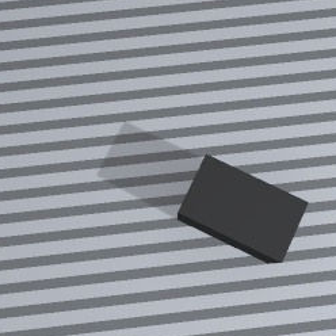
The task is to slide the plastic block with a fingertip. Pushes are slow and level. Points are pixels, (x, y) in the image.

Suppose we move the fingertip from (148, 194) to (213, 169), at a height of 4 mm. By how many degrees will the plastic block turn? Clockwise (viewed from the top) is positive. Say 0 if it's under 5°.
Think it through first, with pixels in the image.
In the image, it goes mostly right.
The center of mass is at (238, 211). Projected to the push's height, it's at (235, 214).
The push's line passes above the center of mass.
Pushing right, above the center of mass, turns it clockwise.
Answer: 31
